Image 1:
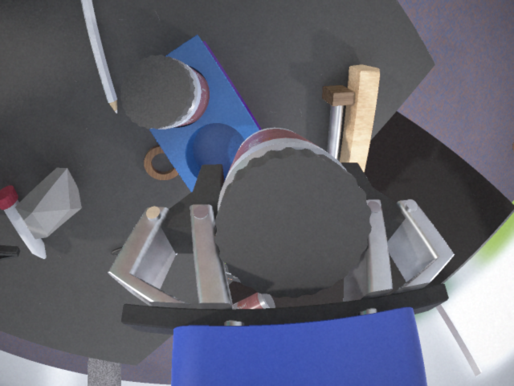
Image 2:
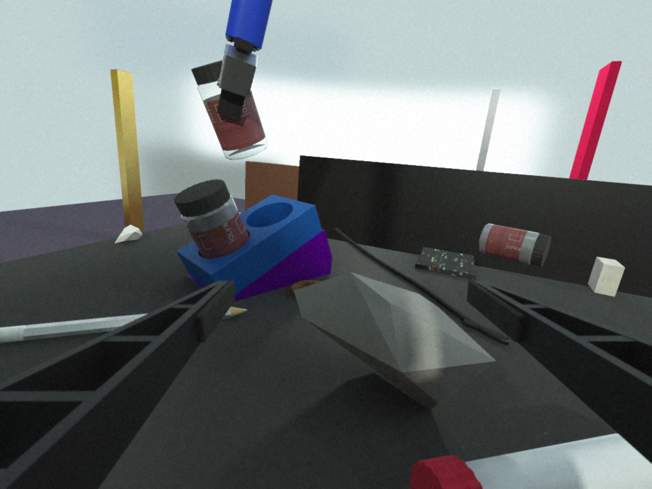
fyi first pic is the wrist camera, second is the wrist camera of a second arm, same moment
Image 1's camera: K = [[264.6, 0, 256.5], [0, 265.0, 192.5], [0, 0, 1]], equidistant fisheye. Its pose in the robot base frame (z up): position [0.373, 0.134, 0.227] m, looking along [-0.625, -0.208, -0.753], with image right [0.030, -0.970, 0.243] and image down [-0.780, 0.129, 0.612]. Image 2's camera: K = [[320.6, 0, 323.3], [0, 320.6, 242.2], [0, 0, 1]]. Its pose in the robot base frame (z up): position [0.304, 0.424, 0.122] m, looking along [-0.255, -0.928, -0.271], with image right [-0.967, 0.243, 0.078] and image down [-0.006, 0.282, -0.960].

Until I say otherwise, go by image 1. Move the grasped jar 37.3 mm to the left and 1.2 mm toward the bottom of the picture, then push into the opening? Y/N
Yes. It's already straight, so go ahead.
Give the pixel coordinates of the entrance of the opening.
(216, 154)
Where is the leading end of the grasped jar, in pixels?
(274, 168)
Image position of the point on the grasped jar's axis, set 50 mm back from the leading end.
(284, 199)
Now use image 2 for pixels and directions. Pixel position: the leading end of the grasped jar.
(247, 151)
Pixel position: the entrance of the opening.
(269, 214)
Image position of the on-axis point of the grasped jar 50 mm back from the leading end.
(227, 97)
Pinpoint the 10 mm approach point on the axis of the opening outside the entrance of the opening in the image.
(266, 205)
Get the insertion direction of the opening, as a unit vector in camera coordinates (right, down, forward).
[0.23, 0.81, 0.53]
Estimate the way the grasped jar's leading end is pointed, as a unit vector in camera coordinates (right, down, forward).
[0.22, 0.81, 0.55]
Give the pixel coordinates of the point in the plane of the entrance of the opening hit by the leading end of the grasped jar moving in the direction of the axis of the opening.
(265, 200)
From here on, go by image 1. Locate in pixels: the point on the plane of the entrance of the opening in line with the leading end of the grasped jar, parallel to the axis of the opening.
(268, 152)
